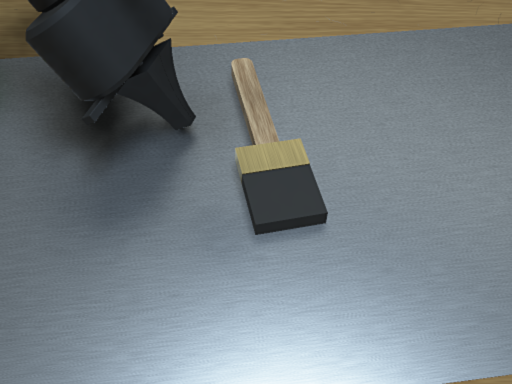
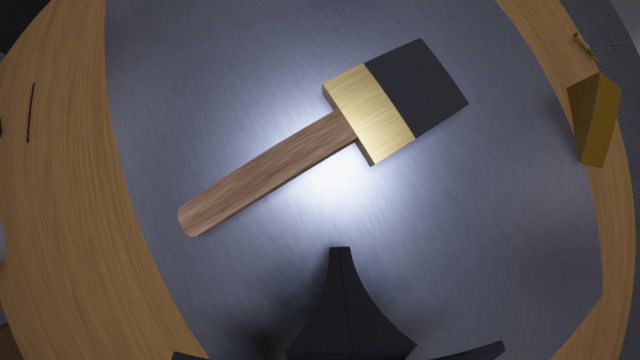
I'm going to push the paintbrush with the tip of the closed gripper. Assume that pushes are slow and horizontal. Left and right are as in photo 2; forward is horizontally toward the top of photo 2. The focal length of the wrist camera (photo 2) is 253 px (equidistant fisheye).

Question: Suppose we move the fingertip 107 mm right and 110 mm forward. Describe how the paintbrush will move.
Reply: It slides along with almost no turn.

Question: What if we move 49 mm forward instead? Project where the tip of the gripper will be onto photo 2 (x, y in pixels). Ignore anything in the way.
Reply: (338, 161)
